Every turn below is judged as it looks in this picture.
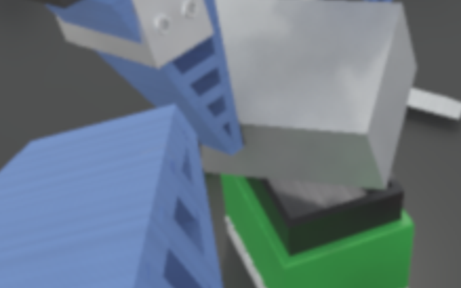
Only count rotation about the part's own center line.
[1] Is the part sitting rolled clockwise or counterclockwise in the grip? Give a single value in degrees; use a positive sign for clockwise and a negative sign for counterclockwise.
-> -24
